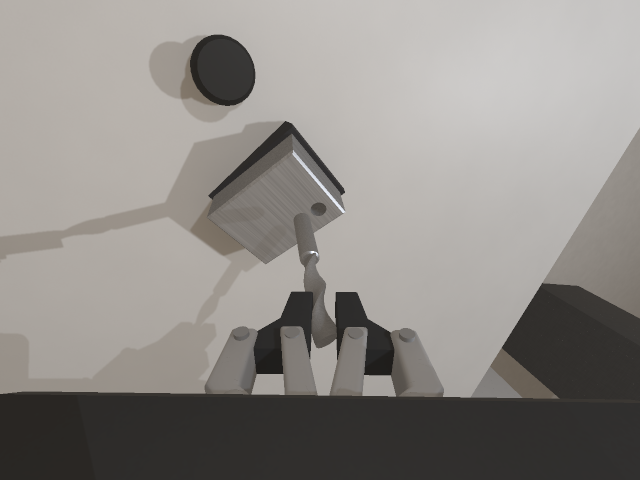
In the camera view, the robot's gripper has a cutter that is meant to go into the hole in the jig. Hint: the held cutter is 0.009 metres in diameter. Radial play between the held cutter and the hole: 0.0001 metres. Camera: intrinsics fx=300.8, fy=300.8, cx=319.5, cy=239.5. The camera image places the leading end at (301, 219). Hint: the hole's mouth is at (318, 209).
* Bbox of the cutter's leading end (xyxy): [295, 213, 308, 224]
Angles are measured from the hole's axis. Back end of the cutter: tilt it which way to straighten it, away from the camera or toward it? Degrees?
Away from the camera, 3°
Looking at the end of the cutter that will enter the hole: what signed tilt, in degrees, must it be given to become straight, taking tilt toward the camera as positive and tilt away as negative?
3°
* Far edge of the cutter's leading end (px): (302, 224)
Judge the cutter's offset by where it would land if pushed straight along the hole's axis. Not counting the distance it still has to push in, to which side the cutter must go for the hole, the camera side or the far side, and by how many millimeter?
To the far side, 3.4 mm.
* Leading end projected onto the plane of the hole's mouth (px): (300, 206)
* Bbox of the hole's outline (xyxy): [310, 202, 326, 216]
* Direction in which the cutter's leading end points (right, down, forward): [-0.15, -0.57, 0.81]
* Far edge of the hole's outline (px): (319, 215)
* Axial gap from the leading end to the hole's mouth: 12.9 mm
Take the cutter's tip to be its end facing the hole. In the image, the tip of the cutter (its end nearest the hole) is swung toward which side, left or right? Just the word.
left
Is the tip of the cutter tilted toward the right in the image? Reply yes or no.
no
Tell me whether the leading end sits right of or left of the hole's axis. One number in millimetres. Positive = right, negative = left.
-10.1
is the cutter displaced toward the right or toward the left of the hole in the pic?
toward the left
